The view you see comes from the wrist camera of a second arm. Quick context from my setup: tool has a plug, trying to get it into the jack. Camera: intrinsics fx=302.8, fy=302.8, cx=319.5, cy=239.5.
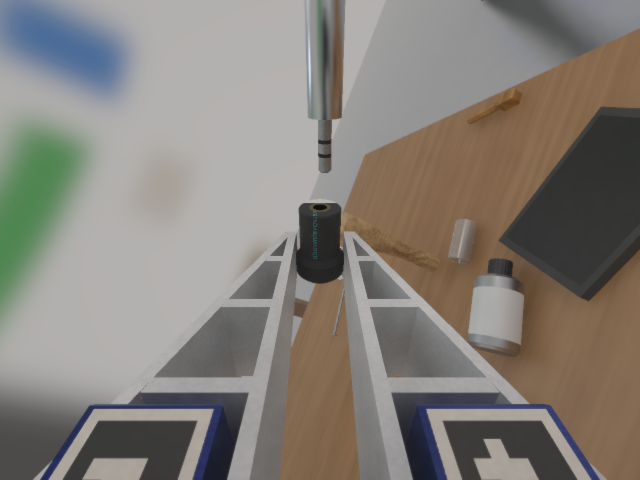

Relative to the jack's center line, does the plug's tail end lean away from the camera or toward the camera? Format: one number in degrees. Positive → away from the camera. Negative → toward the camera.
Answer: 0
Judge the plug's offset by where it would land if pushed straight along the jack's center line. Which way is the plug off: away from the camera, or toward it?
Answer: toward
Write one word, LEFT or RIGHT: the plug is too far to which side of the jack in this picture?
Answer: RIGHT
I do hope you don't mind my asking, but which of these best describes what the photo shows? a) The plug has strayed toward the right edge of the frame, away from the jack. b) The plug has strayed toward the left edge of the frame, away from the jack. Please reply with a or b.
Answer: a
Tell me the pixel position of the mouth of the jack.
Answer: [320, 207]
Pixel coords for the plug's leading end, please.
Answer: [324, 171]
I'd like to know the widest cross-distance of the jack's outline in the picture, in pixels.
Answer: 14
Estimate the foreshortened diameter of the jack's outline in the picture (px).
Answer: 6
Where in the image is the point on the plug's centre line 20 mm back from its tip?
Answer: [324, 89]
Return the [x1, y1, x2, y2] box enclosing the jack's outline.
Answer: [312, 204, 327, 210]
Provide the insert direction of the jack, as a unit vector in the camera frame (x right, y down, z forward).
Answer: [0.00, 0.85, 0.52]
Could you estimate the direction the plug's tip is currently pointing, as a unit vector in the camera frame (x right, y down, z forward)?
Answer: [0.01, 0.85, 0.52]
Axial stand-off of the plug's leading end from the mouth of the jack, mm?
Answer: 11.2 mm
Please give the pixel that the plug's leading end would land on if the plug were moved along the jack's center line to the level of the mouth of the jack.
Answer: [324, 209]
